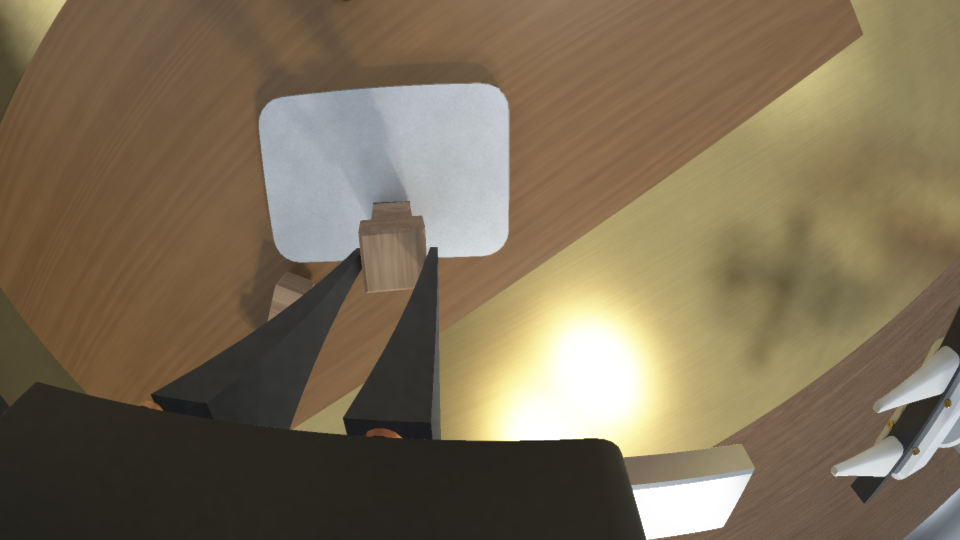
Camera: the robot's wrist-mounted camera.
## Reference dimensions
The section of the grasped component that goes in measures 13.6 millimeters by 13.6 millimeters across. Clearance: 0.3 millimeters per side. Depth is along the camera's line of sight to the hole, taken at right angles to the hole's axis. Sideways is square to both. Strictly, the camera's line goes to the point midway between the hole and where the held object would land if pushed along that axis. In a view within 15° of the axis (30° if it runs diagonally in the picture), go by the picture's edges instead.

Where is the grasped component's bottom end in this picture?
[392, 220]

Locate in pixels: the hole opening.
[392, 219]

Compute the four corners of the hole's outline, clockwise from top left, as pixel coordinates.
[373, 202], [409, 201], [412, 236], [376, 237]

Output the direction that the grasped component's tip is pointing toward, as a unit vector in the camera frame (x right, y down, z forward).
[-0.19, -0.38, 0.91]

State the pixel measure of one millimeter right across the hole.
2.6

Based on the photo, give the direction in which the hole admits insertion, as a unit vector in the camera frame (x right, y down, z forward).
[-0.05, -0.40, 0.92]

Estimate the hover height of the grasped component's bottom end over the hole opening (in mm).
2.9 mm

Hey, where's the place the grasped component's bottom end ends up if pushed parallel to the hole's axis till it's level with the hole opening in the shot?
[393, 217]

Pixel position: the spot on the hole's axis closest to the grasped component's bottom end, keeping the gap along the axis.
[391, 221]

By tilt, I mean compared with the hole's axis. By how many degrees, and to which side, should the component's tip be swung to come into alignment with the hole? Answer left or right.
7 degrees, right

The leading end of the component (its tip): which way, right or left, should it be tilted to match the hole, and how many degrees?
Right, 7°

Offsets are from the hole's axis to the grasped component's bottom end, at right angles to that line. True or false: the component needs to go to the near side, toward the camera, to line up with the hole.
False

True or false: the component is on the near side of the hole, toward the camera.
True

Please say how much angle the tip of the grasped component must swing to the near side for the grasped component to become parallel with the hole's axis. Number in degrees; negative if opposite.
4
